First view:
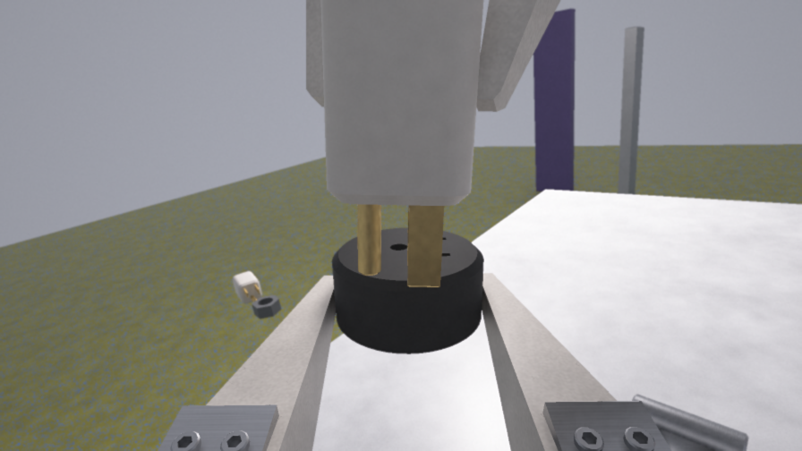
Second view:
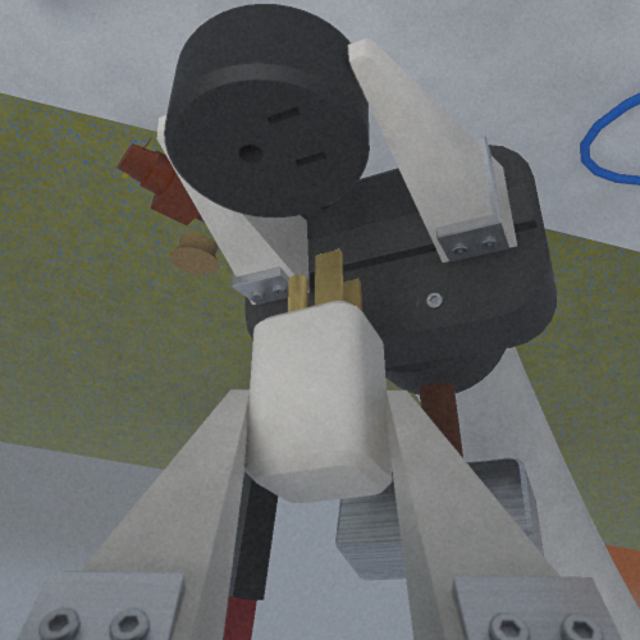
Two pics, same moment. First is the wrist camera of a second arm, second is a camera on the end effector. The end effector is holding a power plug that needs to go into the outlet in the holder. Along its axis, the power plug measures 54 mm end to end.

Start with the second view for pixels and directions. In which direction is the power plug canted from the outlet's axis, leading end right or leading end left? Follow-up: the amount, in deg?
left, 1 degree

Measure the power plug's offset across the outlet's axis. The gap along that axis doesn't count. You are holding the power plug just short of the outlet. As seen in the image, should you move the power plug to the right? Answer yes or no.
No

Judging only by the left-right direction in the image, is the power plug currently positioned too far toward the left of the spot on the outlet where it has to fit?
No

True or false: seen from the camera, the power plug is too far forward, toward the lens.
False

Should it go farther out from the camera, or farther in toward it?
Farther in toward the camera, 33.9 mm.

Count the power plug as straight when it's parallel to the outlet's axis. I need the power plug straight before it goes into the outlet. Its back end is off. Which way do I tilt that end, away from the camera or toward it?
Away from the camera.

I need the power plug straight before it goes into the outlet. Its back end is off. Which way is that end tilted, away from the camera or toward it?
Toward the camera.
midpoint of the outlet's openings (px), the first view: (418, 246)
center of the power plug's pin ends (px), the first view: (397, 272)
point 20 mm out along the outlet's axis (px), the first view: (418, 179)
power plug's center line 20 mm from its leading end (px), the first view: (399, 177)
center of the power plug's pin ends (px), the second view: (319, 273)
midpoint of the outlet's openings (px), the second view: (275, 145)
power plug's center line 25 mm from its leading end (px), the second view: (319, 361)
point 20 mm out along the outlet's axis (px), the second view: (269, 222)
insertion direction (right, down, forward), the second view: [0.03, -0.87, 0.49]
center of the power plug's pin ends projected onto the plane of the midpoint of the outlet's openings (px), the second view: (320, 246)
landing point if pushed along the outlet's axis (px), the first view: (398, 307)

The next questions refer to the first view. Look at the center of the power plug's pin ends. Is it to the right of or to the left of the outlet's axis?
left

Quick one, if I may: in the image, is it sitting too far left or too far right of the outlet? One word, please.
left

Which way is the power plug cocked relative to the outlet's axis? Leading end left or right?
left

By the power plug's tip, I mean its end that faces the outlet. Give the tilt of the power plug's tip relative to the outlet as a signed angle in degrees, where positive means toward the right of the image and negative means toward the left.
-2°
